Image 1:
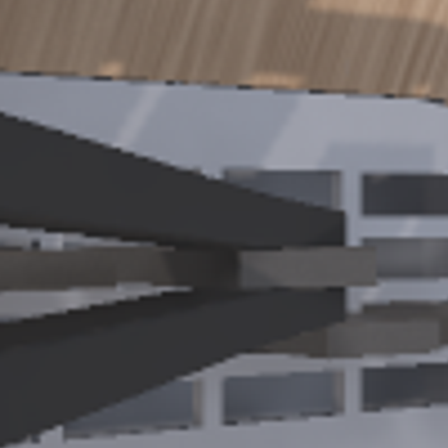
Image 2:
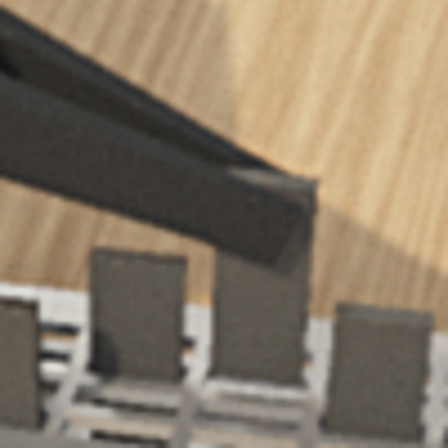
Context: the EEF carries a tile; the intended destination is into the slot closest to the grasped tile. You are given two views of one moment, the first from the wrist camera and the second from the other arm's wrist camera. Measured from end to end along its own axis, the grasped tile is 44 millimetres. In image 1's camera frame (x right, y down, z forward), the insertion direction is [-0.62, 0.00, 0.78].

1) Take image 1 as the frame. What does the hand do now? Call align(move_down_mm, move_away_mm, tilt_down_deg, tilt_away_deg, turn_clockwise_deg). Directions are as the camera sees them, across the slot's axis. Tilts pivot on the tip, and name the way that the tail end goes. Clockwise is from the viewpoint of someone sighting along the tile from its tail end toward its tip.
align(0.1, -0.1, 0, 0, 0)
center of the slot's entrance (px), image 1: [135, 263]
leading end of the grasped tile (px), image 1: [142, 263]
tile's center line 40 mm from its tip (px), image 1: [293, 267]
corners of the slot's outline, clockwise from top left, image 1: [63, 239], [202, 238], [202, 286], [63, 290]
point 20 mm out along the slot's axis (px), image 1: [203, 266]
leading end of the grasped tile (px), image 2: [256, 374]
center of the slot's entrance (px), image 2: [255, 383]
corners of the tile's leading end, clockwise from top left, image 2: [211, 362], [304, 373], [302, 386], [208, 376]
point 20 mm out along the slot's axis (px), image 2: [260, 298]
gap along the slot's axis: 2.1 mm
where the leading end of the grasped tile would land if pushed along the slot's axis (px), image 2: [256, 383]
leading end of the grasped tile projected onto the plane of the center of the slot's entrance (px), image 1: [135, 262]
